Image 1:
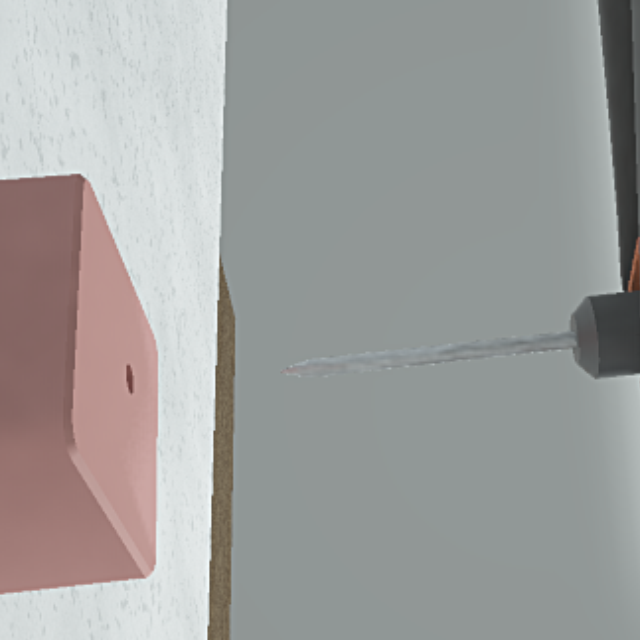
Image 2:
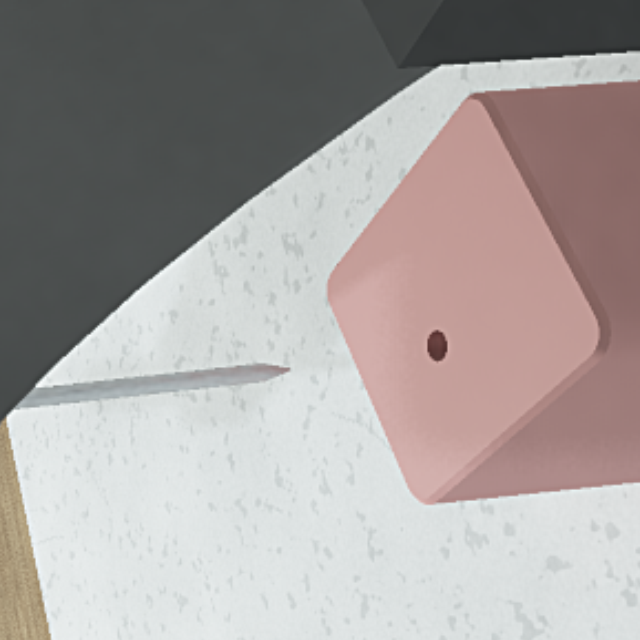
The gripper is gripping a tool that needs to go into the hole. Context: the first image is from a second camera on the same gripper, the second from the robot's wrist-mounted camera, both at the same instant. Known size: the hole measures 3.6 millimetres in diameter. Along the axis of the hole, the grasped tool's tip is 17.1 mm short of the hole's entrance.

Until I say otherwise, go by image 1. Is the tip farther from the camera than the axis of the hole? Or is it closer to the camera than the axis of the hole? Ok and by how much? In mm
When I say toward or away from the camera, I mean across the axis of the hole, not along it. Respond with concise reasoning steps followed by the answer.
Image 1: tip at (281, 371), hole at (129, 379)
Image 2: tip at (290, 369), hole at (437, 345)
Let g be the gap along the axis, d the offset away from image 1's camera, and s the offset downward in image 1
s ≈ 0.8 mm
In image 1 it looks 17.1 mm out along the axis: 0.98 g + 0.21 d = 17.1
In image 2 it looks 1.1 mm across the axis (down is positive): 0.88 d - 0.47 s = 1.1
Solving: g = 17.1 mm, d = 1.7 mm
=> farther, 1.7 mm
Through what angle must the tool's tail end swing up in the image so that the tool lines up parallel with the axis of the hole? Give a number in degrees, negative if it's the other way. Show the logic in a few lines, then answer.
Tip at (281, 371)
30 mm back along its center line: (530, 344)
If it were straight, that would be at (530, 347)
The difference has a component of 3.5 px up in the image
At about 8.23 px/mm, that's 3.5 / 8.23 = 0.4 mm
Its tail end leans asin(0.4 / 30) = 1° that way, so its tip points down in the image
=> -1
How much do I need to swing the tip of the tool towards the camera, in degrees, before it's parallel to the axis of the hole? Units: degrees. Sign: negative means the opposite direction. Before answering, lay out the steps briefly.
If it were straight, the tool would be seen about 85° from end-on
It's seen about 85° from end-on
Its tail end leans 85 - 85 = 0°
=> 0
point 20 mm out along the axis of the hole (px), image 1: (303, 362)
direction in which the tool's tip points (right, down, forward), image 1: [-0.99, 0.11, -0.12]
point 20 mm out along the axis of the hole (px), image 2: (272, 361)
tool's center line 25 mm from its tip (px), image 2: (82, 392)
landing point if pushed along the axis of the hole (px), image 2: (429, 356)
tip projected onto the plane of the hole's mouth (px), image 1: (133, 385)
